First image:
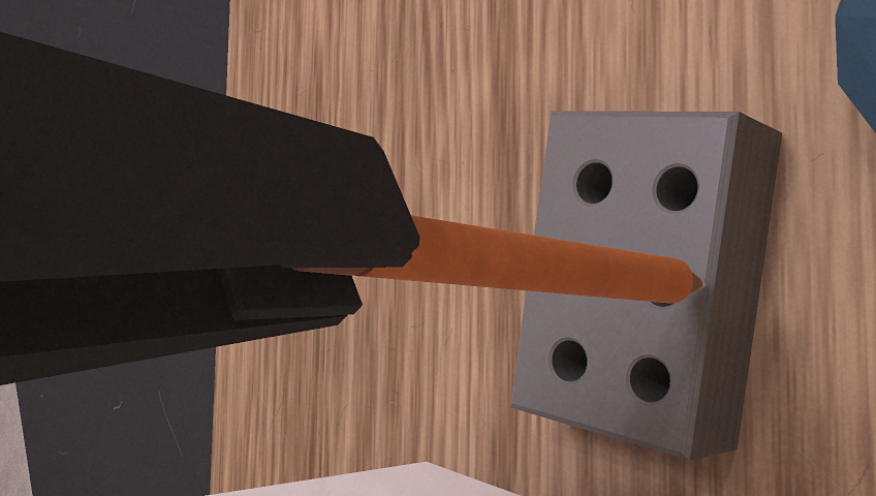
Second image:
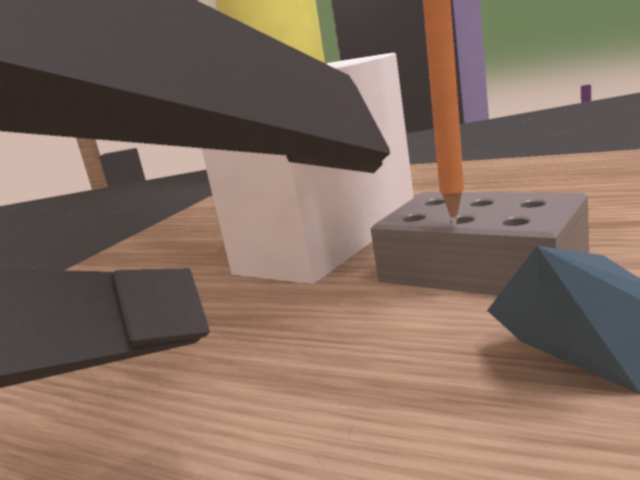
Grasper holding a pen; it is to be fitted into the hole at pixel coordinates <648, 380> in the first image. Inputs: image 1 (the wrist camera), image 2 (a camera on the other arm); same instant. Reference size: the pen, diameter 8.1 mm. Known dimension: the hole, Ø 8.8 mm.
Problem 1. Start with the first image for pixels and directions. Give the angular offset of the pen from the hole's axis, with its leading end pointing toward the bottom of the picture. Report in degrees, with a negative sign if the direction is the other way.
1

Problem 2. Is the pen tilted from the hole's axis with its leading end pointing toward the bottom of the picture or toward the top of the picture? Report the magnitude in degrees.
down, 1°

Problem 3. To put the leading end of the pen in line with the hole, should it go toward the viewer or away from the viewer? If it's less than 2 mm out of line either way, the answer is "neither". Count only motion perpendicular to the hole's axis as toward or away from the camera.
away

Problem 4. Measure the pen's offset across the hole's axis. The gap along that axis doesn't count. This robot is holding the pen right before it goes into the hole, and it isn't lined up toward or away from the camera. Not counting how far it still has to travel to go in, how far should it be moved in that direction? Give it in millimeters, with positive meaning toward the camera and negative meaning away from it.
-12 mm

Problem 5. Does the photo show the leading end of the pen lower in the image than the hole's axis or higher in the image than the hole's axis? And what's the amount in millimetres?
higher, 19 mm

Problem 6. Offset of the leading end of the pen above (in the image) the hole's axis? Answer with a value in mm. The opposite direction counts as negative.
19

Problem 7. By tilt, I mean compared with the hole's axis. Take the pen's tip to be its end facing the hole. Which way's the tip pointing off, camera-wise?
Toward the camera.

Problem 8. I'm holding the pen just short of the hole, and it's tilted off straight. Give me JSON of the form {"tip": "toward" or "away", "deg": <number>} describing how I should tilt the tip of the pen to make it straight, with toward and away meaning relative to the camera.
{"tip": "away", "deg": 2}

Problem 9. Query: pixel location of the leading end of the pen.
(704, 284)

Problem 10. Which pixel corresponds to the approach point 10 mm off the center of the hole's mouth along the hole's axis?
(622, 381)

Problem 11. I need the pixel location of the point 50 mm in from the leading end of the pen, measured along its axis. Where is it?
(543, 264)

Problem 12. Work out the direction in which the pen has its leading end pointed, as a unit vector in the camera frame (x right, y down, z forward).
[0.69, 0.09, 0.72]

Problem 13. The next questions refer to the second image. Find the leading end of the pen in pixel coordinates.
(454, 225)

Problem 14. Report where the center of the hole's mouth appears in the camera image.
(413, 217)

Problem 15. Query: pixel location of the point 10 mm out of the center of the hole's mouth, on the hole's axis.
(410, 192)

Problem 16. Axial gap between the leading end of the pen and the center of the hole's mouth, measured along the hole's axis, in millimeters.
1 mm

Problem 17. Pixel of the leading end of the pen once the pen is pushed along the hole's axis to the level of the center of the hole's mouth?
(454, 228)

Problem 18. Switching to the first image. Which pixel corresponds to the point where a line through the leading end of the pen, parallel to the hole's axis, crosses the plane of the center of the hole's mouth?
(706, 285)
